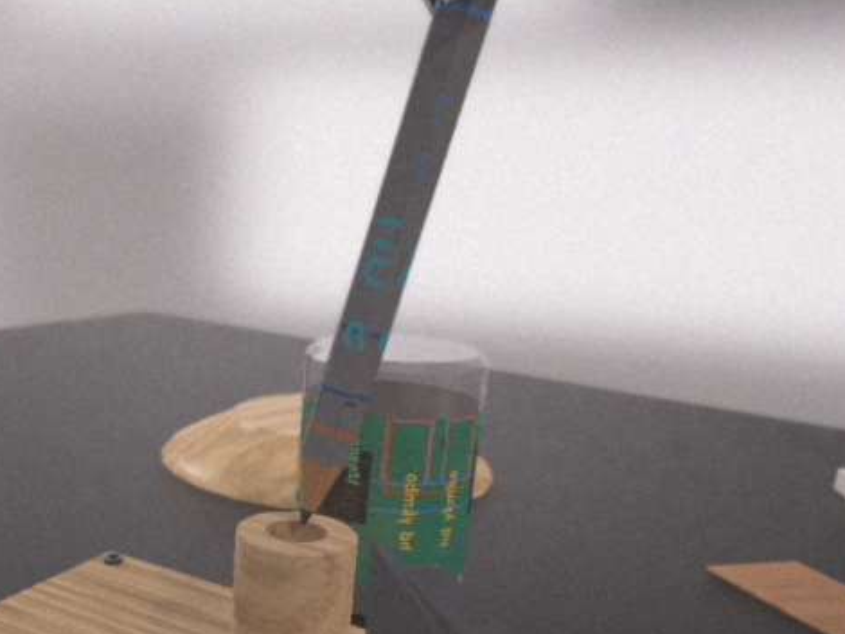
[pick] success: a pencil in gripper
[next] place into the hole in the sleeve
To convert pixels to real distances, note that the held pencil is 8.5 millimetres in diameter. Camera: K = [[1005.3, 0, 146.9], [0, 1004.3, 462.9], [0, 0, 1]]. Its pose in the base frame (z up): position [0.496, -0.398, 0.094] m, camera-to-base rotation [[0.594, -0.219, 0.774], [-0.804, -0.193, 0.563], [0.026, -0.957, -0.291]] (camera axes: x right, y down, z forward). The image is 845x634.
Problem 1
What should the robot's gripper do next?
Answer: Swing the pencil's back end 12° left, pivoting on its bottom. Shift the pencil 1 mm left and 3 mm to the near side. Then push it straight in.
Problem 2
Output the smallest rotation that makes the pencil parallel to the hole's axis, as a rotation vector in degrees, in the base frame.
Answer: [-11, -6, 0]
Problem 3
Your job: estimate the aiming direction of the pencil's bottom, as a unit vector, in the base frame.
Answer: [-0.10, 0.19, -0.98]
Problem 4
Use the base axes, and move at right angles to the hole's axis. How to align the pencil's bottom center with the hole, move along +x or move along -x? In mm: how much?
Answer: -x, 3 mm
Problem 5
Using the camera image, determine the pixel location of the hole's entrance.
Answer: x=296, y=531
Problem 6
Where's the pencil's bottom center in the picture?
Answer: x=302, y=524
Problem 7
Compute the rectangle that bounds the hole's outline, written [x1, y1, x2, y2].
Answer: [265, 520, 328, 542]
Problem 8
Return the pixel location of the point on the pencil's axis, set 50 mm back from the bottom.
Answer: x=398, y=217
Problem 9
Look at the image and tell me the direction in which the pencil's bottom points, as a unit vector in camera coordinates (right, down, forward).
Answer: [-0.23, 0.92, 0.31]
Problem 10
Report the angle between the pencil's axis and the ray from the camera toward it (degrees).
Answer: 71°
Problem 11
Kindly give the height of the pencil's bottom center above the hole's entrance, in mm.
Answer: 0 mm
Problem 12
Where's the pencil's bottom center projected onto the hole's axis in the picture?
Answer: x=296, y=529
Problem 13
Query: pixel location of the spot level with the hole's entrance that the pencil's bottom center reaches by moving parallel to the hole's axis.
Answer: x=302, y=525
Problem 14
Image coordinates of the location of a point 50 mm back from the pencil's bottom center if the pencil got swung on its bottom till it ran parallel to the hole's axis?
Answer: x=326, y=207
